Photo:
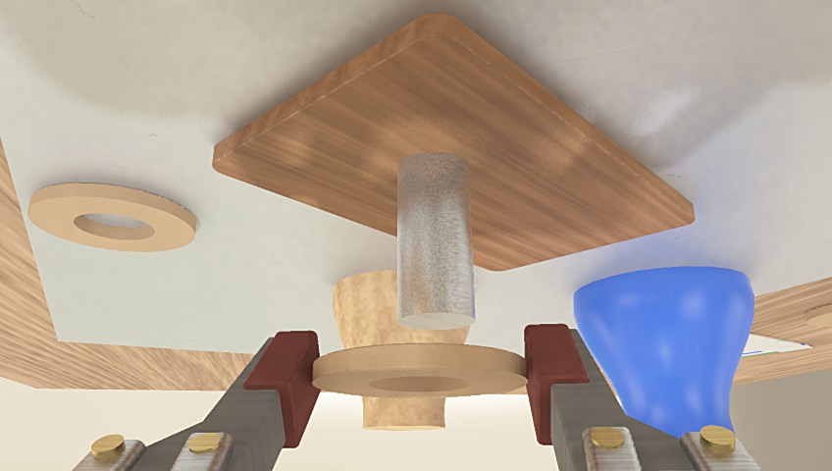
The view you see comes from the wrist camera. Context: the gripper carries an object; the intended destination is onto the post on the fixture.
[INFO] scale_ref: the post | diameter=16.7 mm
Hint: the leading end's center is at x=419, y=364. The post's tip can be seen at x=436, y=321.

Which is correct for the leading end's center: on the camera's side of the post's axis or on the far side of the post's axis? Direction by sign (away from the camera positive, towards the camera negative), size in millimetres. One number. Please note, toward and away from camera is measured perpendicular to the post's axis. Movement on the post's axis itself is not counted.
0.2

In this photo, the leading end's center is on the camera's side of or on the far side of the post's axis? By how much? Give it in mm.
Far side, 0.2 mm

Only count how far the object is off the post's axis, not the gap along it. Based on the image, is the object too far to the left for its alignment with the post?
Yes

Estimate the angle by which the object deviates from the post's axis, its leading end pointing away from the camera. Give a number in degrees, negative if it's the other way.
1
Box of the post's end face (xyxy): [397, 312, 475, 329]
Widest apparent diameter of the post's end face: 78 px
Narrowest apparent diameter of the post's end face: 17 px
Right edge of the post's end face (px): x=475, y=321
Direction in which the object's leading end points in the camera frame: [-0.01, -0.93, 0.37]
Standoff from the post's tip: 9.0 mm
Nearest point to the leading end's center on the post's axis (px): x=437, y=364
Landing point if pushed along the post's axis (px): x=419, y=322
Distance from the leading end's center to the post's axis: 3.6 mm
